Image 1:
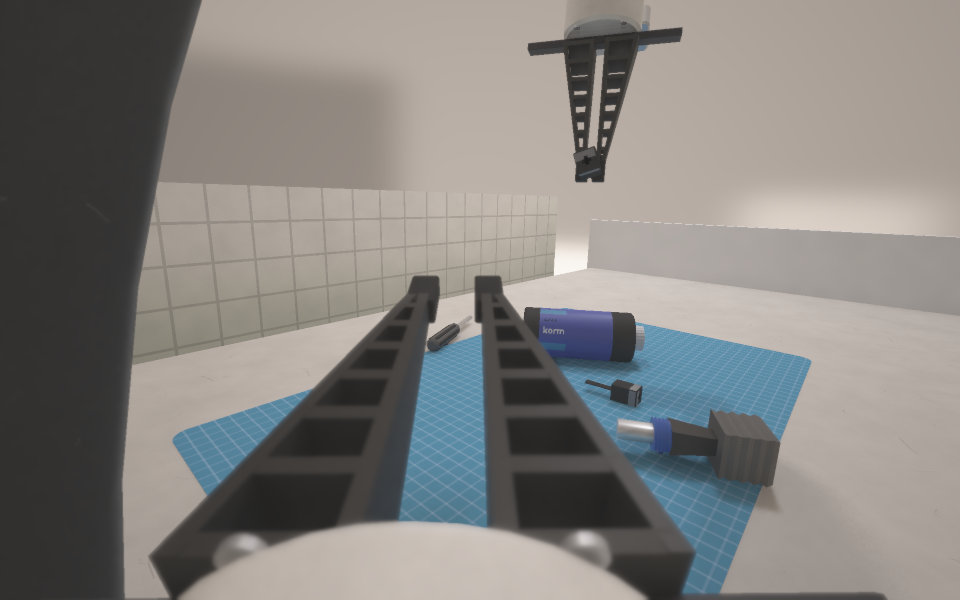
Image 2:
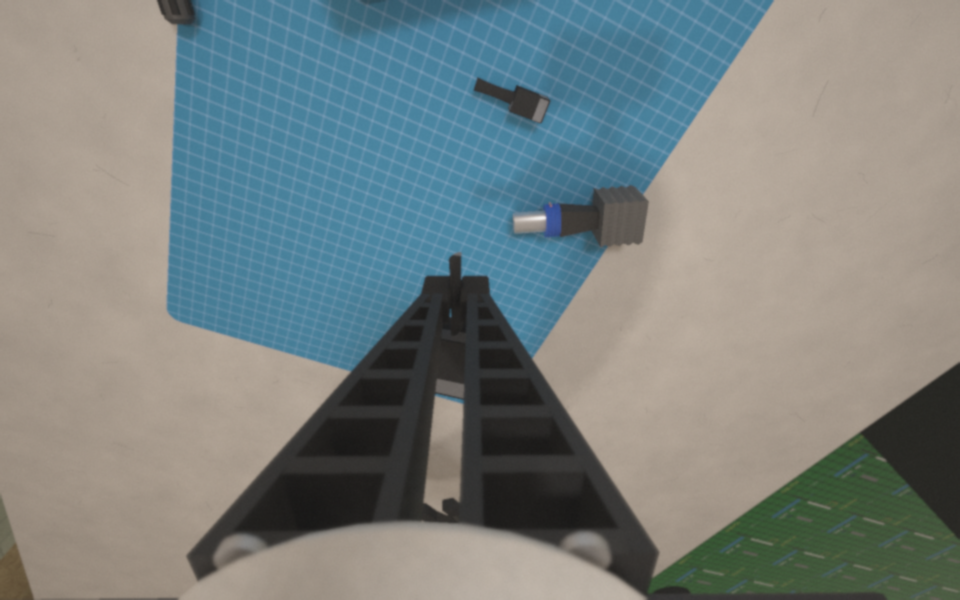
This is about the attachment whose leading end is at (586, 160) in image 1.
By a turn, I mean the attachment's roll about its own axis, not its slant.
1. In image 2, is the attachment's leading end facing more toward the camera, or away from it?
away
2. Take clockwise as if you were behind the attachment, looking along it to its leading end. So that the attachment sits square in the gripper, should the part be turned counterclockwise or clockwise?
counterclockwise
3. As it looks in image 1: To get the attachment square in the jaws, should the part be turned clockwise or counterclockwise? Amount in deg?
clockwise, 19°
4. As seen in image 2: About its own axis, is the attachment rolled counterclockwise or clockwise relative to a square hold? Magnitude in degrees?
clockwise, 19°
